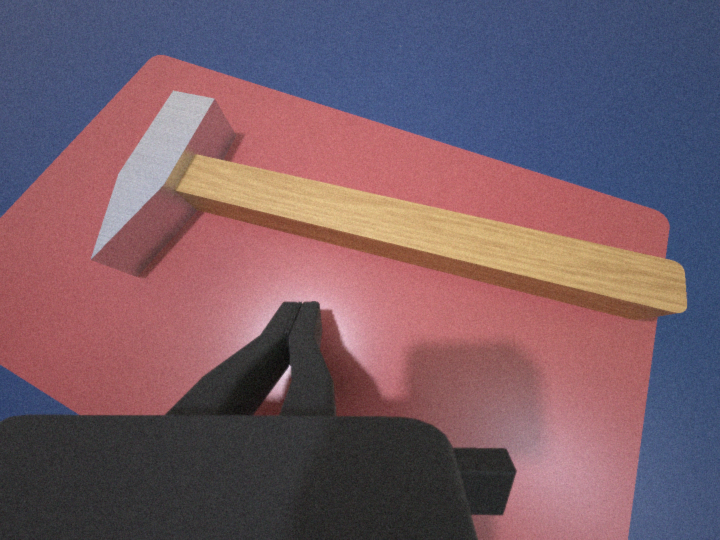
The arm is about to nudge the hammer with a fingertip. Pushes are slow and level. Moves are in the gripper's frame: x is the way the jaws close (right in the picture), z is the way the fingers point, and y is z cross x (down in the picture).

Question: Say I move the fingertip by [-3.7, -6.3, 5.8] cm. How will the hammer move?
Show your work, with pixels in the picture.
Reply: The push goes from [302, 317] to [248, 172].
In the picture, it goes mostly up.
The center of mass is at [202, 177].
The push's line passes right of the center of mass.
Pushing up, right of the center of mass, turns it counterclockwise.
Answer: It slides, and turns counterclockwise by about 30° (seen from above).

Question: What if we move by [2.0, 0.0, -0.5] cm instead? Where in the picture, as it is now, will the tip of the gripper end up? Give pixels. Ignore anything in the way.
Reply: [343, 322]
